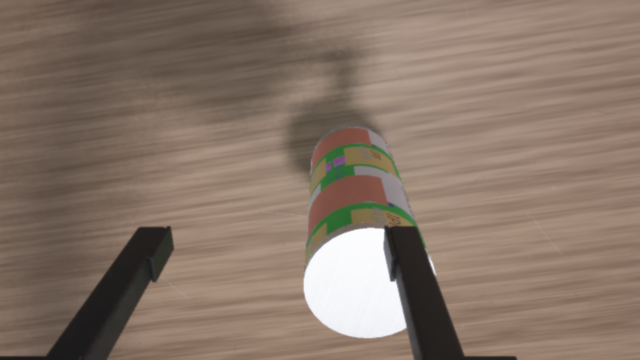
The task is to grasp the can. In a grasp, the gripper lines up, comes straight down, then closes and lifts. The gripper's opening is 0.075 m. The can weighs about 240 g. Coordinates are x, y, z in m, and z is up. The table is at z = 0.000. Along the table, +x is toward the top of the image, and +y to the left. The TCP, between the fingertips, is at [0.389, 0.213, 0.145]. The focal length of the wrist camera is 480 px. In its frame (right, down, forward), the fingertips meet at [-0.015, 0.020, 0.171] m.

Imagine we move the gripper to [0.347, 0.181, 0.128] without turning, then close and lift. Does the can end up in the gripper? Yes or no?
Yes

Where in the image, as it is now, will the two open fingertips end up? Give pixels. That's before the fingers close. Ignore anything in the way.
[273, 301] and [449, 301]

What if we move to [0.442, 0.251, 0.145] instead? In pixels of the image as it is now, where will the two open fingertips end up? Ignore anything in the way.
[33, 90] and [272, 89]

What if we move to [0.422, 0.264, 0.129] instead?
[36, 134] and [243, 133]

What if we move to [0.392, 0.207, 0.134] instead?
[197, 214] and [396, 214]
